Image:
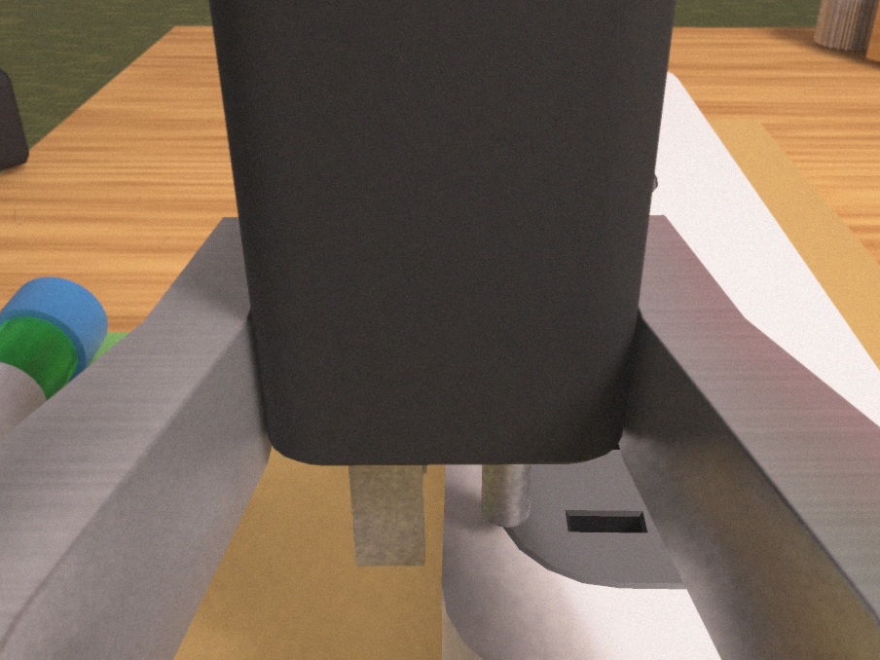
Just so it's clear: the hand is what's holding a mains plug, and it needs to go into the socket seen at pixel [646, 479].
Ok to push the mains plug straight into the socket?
Not yet. Shift the mains plug 20.1 mm right and 10.0 mm away from the camera. Then slide it straight in.
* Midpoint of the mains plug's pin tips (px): [445, 514]
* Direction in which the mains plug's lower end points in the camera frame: [0.00, 0.86, 0.51]
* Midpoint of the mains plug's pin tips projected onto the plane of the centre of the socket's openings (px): [446, 526]
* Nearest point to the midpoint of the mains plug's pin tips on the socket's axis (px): [648, 467]
